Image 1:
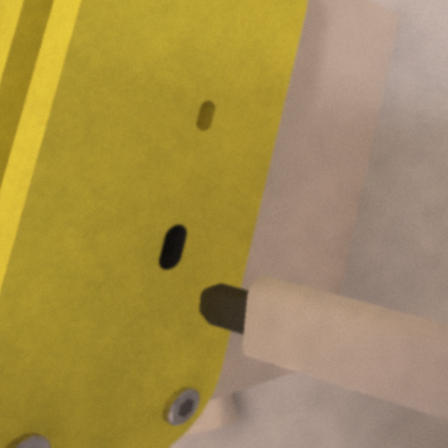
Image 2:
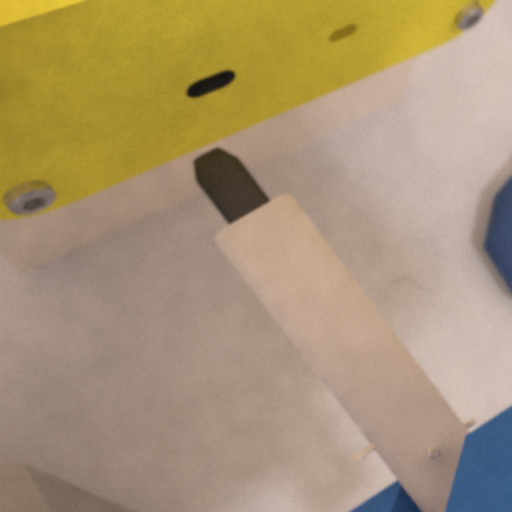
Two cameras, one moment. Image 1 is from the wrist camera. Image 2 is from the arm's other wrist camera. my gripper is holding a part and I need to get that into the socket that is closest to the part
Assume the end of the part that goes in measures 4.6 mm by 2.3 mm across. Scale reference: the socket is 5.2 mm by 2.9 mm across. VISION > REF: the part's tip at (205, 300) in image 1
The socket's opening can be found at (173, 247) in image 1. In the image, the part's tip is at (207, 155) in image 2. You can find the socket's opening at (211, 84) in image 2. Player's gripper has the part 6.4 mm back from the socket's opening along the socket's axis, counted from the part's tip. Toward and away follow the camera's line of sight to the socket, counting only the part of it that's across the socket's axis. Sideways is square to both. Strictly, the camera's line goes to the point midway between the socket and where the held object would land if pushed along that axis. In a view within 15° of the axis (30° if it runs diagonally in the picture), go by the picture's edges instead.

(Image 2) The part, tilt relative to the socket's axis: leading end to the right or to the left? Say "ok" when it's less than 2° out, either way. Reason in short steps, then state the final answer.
Leading end at (207, 155)
30 mm back along its center line: (394, 403)
If it were straight, that would be at (391, 406)
The difference has a component of 4.5 px to the right
At about 10.29 px/mm, that's 4.5 / 10.29 = 0.4 mm
Its back end leans asin(0.4 / 30) = 1° that way, so its leading end points to the left
So: ok
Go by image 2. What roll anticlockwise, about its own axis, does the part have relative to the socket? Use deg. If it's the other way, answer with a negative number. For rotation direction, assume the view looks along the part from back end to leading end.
9
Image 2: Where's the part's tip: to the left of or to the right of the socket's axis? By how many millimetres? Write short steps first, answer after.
Leading end at (207, 155), socket at (211, 84)
Gap along the axis ≈ 6.4 mm
Pushed straight in, it lands at (166, 100)
Its miss has a component of 46.4 px to the left
Scale that way ≈ 10.55 px/mm
Offset = 46.4 / 10.55 = 4.4 mm
So: Left, 4.4 mm
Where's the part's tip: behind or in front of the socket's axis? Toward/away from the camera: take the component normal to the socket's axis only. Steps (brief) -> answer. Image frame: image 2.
Image 2: leading end at (207, 155), socket at (211, 84)
Image 1: leading end at (205, 300), socket at (173, 247)
Let g be the gap along the axis, d the offset away from image 2's camera, and s the offset to the right in image 2
s ≈ -4.4 mm
In image 2 it looks 5.0 mm out along the axis: 0.89 g + 0.46 d + 0.01 s = 5.0
In image 1 it looks 4.5 mm across the axis (down is positive): -0.47 d - 0.88 s = 4.5
Solving: g = 6.4 mm, d = -1.3 mm
So: In front
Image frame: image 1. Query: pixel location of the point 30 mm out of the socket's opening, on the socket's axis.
(402, 306)
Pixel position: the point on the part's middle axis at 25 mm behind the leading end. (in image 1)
(399, 357)
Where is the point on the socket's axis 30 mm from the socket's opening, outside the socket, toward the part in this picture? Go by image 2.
(391, 330)
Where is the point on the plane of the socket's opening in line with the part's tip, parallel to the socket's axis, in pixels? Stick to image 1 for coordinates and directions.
(161, 287)
